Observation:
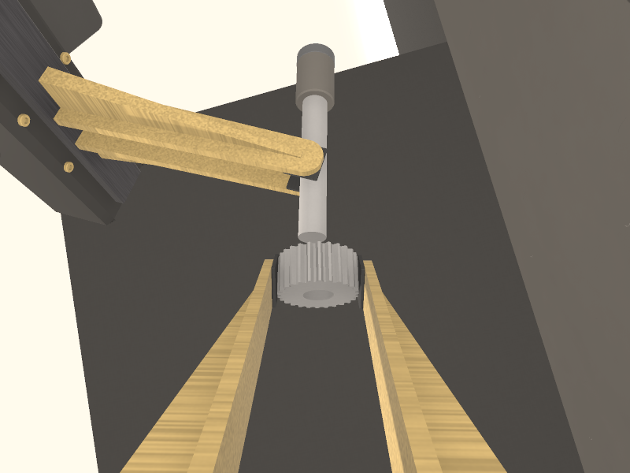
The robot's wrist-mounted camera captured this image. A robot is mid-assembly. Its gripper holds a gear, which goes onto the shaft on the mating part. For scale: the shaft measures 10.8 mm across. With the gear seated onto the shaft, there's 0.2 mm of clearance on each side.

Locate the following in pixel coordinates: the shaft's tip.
(312, 237)
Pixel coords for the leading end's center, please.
(317, 258)
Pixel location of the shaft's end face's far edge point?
(312, 243)
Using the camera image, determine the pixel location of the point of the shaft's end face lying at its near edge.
(312, 231)
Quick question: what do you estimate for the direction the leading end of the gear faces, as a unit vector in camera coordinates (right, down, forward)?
[-0.02, -0.89, 0.45]
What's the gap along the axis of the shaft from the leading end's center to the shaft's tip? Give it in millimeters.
8.8 mm
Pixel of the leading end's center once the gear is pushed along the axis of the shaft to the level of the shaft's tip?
(317, 237)
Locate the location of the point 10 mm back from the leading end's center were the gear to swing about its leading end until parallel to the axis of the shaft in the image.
(317, 284)
